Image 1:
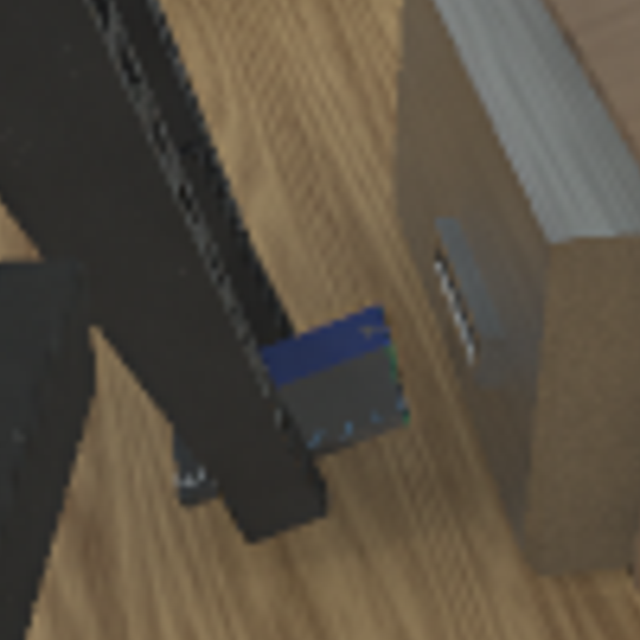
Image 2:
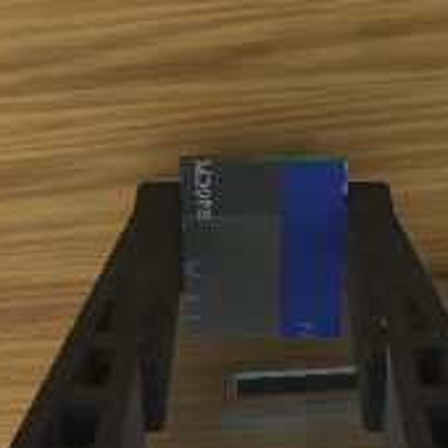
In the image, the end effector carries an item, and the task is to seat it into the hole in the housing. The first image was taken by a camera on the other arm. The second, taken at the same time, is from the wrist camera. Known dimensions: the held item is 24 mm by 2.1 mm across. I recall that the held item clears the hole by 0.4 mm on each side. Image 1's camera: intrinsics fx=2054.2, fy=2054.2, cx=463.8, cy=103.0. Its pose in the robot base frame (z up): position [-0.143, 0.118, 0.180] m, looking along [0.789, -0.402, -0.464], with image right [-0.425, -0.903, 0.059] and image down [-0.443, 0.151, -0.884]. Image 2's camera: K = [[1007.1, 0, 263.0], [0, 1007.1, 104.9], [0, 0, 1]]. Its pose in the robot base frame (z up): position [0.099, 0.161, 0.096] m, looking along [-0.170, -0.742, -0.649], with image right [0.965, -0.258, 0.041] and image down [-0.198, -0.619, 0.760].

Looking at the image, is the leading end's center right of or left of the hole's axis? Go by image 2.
Left

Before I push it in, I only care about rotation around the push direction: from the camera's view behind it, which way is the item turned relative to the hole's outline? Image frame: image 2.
Clockwise

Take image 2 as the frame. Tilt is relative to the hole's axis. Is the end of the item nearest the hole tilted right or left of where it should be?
left

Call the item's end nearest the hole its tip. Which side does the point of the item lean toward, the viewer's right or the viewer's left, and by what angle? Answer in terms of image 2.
The viewer's left, 2°

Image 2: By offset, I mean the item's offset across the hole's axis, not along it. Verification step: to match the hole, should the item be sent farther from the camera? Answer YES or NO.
NO

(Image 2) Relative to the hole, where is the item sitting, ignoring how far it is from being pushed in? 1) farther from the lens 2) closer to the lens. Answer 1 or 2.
1

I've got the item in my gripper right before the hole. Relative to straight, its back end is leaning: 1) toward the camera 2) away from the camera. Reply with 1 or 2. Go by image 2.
2

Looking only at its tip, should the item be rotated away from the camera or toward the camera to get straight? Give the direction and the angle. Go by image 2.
Away from the camera, 23°
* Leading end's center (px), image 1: (395, 361)
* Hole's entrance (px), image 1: (454, 300)
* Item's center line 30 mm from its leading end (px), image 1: (188, 440)
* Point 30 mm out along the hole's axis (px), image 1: (237, 316)
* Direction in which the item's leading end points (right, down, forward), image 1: [0.93, -0.36, -0.02]
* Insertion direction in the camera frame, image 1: [0.97, -0.05, 0.22]
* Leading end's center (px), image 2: (263, 333)
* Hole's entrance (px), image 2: (313, 381)
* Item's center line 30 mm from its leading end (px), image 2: (263, 170)
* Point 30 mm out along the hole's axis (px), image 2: (313, 287)
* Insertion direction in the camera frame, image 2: [0.04, 0.65, 0.76]
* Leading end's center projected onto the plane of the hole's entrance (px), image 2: (265, 361)
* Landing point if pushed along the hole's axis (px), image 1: (464, 355)

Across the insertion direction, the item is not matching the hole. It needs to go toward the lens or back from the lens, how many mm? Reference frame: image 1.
Back from the lens, 4.0 mm.

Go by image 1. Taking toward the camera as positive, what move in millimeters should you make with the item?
-4.0 mm
